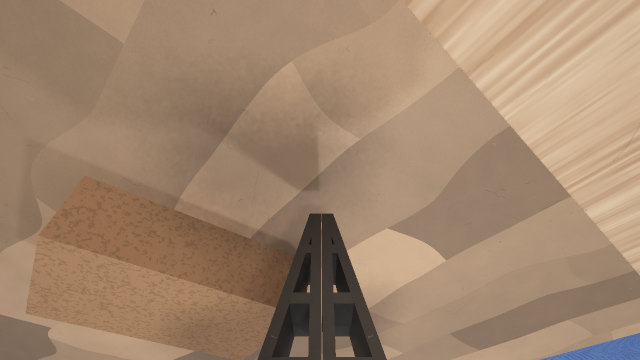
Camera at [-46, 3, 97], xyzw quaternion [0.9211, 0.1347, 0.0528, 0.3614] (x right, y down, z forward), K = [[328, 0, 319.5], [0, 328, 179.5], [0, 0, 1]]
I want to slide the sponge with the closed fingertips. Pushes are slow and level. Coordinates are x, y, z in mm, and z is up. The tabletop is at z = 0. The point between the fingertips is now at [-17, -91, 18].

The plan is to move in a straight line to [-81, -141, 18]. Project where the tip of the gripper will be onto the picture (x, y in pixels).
[150, 271]

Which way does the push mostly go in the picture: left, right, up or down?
left

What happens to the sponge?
It slides, and turns counterclockwise by about 25° (seen from above).

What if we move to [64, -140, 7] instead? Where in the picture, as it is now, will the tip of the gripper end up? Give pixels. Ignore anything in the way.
[435, 293]

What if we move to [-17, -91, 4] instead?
[321, 201]
